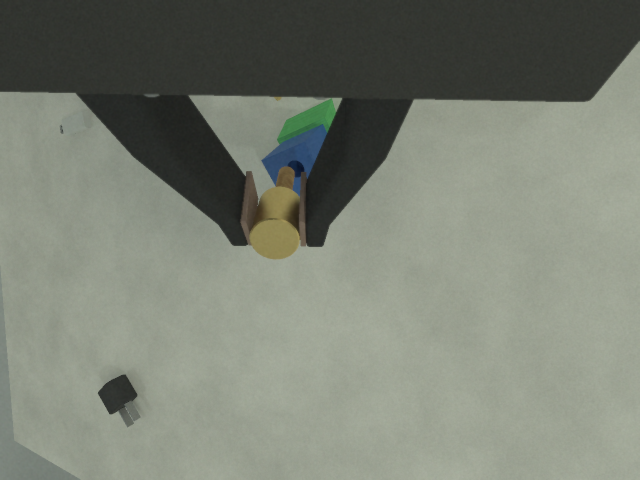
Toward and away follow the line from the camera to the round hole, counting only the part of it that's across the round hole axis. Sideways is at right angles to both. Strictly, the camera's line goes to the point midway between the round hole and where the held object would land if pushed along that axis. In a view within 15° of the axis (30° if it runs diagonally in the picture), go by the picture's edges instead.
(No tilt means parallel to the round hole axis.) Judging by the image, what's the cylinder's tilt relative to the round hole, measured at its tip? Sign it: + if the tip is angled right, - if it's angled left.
-13°
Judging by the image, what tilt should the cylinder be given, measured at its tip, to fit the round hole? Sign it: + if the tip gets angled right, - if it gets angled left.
13°
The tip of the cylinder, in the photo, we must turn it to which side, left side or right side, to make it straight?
right
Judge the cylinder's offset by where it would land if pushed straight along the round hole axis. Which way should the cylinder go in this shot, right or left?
It should go right.
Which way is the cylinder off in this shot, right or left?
It's off to the left.
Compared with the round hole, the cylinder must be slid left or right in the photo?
Right
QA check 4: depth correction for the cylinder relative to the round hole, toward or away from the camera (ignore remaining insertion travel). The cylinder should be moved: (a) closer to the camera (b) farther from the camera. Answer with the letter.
b
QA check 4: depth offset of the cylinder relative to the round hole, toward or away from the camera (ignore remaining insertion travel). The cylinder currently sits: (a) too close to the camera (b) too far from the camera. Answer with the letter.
a
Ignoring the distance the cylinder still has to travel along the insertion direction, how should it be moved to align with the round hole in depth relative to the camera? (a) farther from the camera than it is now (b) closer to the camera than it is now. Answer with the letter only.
a
